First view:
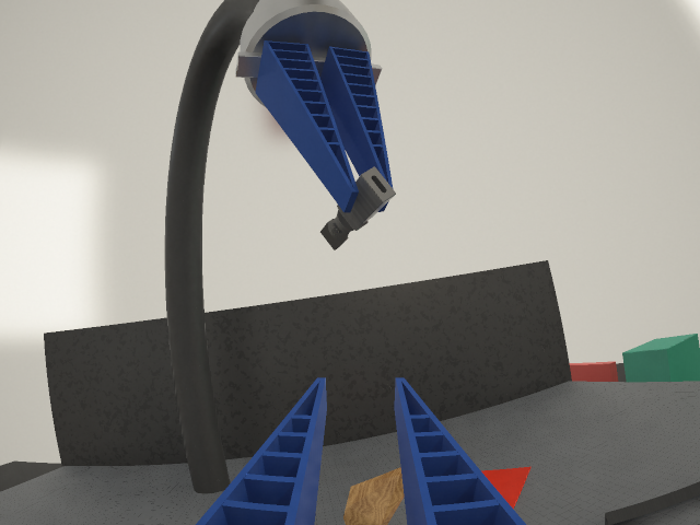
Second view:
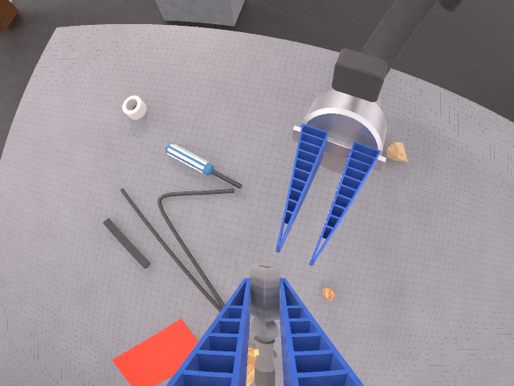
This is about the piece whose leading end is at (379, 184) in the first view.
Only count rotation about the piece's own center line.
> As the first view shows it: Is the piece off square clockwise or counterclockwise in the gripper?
counterclockwise
